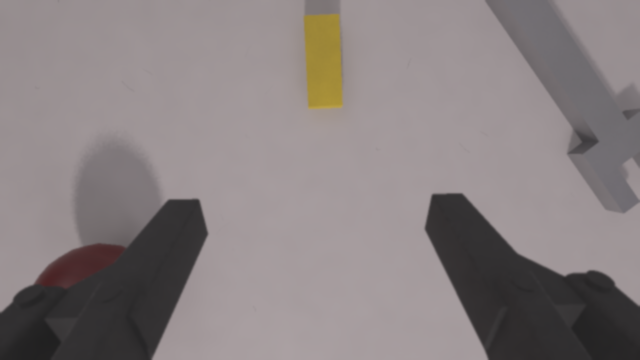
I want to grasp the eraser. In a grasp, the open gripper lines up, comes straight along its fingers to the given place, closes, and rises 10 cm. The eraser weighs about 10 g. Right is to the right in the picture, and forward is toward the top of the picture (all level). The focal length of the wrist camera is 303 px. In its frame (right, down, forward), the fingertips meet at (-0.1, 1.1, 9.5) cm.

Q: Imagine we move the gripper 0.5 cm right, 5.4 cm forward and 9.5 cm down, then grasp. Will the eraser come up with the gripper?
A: Yes
